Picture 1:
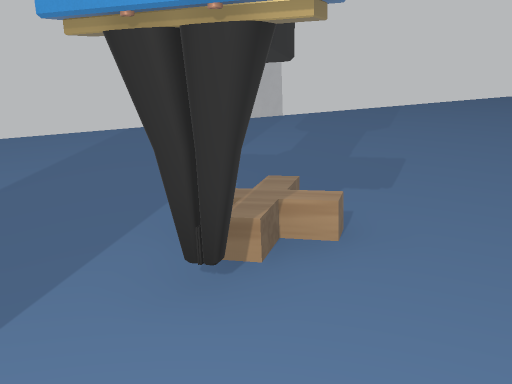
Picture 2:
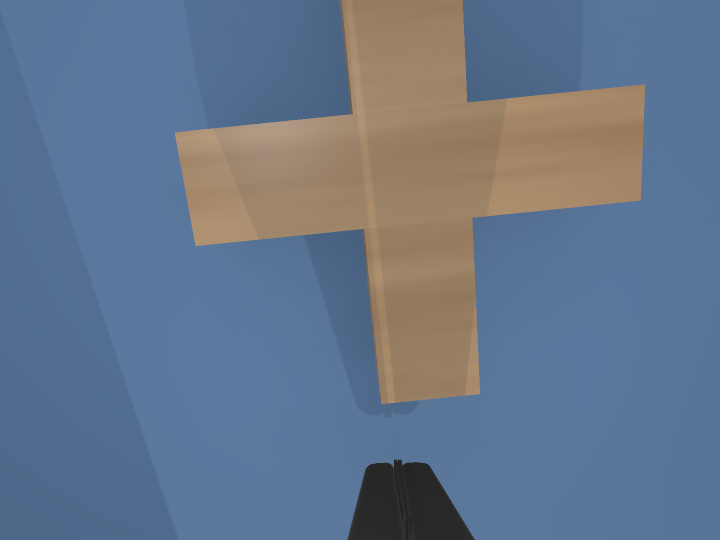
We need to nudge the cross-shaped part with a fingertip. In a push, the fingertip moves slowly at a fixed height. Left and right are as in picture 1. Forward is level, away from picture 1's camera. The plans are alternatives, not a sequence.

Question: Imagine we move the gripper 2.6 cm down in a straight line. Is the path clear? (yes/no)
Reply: no

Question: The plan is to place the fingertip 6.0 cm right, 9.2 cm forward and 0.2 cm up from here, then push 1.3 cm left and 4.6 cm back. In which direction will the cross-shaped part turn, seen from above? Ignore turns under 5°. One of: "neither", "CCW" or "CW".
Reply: CW

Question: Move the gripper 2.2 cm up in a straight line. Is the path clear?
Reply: Yes

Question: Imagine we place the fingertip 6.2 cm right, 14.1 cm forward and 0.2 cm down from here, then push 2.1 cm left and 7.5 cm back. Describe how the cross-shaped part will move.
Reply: It slides, and turns clockwise by about 15° (seen from above).

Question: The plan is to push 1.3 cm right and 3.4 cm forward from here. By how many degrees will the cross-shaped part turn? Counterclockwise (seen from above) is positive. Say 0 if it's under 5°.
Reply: 0

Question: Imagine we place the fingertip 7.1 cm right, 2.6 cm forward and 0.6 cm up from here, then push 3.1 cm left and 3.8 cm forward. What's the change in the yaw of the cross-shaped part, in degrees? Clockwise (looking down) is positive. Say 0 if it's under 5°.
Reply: -24

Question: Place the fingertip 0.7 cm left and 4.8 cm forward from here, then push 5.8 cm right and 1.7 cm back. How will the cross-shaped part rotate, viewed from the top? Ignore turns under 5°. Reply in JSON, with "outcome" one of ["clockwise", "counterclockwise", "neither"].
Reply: {"outcome": "counterclockwise"}

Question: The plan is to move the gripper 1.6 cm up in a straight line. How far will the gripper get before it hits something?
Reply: All the way

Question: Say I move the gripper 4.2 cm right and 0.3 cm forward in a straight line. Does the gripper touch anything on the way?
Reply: No.

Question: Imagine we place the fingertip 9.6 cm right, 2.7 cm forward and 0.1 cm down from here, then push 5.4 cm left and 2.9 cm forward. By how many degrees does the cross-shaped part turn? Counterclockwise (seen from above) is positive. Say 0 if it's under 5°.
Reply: 0

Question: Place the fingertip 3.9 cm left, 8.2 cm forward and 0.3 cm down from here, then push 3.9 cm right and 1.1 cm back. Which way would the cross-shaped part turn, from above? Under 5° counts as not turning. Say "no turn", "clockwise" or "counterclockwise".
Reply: no turn

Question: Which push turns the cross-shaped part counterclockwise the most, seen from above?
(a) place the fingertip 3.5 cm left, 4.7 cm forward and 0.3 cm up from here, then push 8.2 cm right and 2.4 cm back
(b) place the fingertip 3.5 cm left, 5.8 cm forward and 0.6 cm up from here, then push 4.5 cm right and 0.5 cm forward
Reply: (a)

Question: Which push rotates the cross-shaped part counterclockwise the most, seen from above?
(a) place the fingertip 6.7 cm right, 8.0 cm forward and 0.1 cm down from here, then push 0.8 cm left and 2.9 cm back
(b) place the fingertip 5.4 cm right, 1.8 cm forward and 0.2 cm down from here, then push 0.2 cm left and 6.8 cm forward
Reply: (b)
